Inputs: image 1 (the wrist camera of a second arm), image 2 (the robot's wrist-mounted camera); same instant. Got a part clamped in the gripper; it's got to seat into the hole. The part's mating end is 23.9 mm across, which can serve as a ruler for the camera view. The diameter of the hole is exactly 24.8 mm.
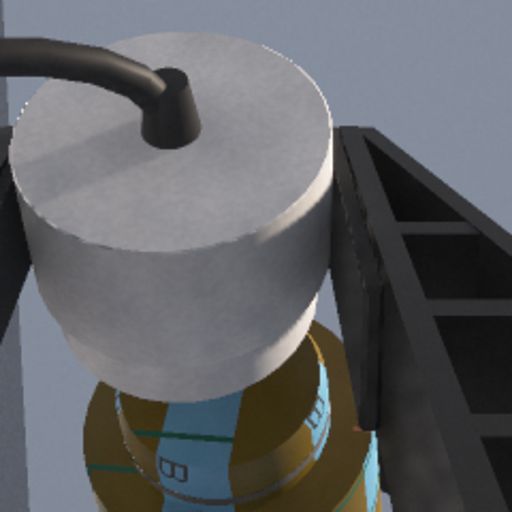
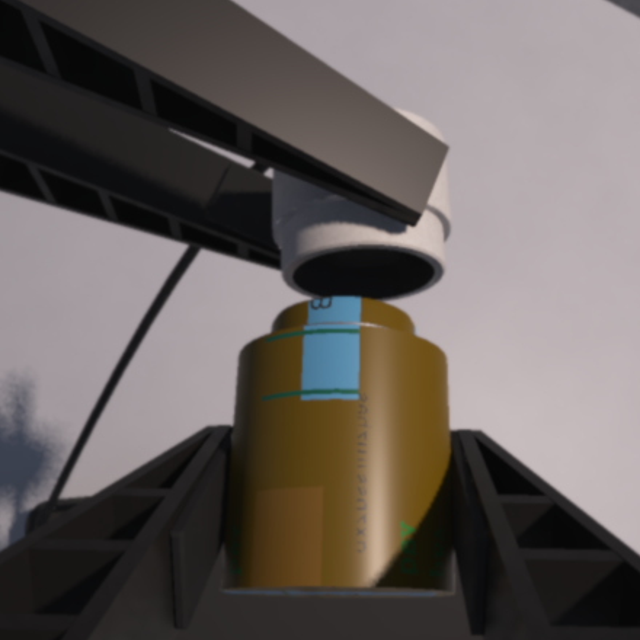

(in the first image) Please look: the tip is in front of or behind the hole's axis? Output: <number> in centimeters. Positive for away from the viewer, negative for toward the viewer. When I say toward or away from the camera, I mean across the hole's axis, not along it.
-0.44
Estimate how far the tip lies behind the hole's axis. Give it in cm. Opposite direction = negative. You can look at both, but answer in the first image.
-0.44
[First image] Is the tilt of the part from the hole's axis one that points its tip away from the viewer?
yes
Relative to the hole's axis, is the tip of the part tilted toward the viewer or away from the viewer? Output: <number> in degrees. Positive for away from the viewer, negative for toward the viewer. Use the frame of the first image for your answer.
4
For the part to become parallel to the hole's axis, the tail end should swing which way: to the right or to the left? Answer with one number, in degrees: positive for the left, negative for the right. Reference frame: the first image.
4
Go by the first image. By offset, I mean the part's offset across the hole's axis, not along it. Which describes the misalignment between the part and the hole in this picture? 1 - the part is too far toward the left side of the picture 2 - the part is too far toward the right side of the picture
2
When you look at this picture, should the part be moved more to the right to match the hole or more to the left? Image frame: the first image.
left
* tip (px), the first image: (219, 376)
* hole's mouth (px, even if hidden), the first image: (188, 289)
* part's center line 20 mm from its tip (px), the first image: (240, 484)
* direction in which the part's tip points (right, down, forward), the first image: [-0.12, -0.85, -0.52]
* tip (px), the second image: (343, 325)
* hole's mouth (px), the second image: (363, 276)
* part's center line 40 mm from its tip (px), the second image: (338, 578)
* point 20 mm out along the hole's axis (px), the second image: (367, 388)
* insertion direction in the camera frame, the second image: [-0.03, -0.96, 0.29]
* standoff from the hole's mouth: 0.99 cm
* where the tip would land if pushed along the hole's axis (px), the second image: (342, 269)
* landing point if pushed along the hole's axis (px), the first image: (214, 320)
